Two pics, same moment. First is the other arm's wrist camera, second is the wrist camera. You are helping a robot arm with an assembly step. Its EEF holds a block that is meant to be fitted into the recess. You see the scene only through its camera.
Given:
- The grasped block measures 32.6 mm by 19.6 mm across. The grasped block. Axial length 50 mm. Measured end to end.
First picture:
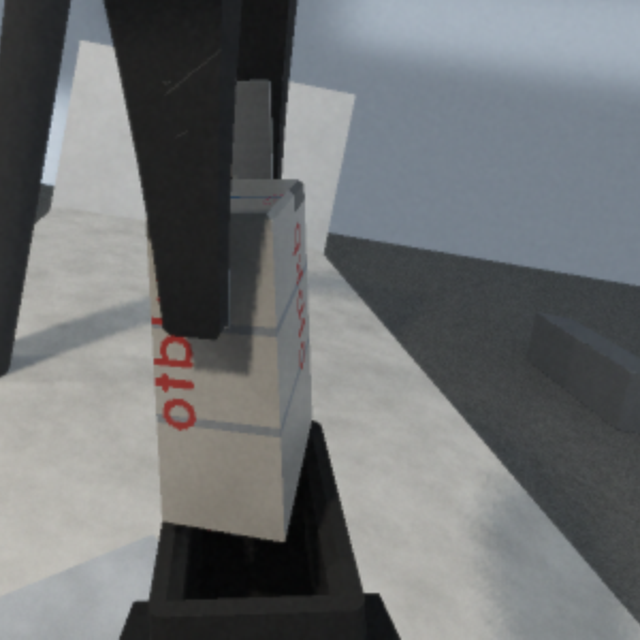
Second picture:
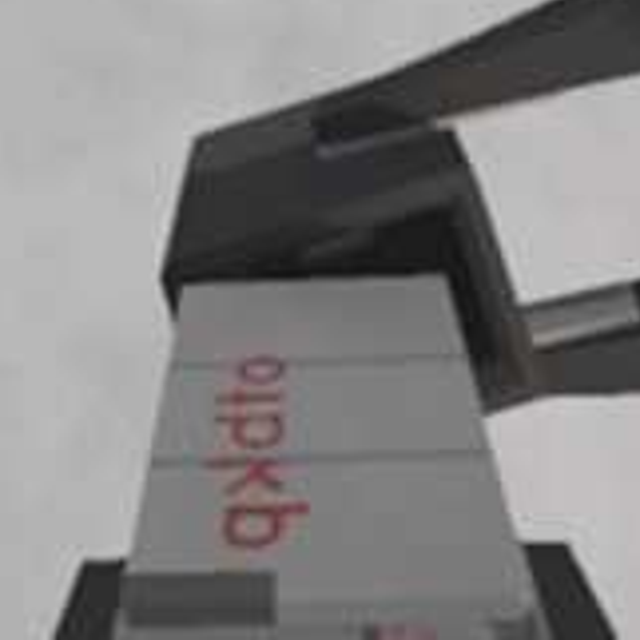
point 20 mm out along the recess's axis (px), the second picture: [362, 435]
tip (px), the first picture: [247, 467]
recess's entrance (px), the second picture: [350, 331]
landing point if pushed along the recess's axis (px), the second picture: [317, 348]
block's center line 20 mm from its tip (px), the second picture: [322, 469]
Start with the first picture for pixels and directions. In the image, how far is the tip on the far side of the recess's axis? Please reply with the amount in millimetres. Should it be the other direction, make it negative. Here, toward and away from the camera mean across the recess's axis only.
5
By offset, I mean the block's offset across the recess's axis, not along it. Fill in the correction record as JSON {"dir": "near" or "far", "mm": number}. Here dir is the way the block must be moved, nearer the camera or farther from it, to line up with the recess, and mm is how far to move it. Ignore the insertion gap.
{"dir": "near", "mm": 5}
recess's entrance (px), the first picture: [252, 496]
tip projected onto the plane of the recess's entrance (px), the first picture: [247, 477]
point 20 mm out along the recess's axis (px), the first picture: [247, 385]
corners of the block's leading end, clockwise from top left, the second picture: [192, 289], [435, 280], [445, 426], [199, 433]
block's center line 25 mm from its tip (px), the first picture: [241, 333]
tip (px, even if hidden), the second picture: [317, 357]
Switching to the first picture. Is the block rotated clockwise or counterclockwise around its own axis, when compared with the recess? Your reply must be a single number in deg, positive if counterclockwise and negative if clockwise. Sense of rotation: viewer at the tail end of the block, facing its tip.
-14.9
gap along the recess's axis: 2 mm
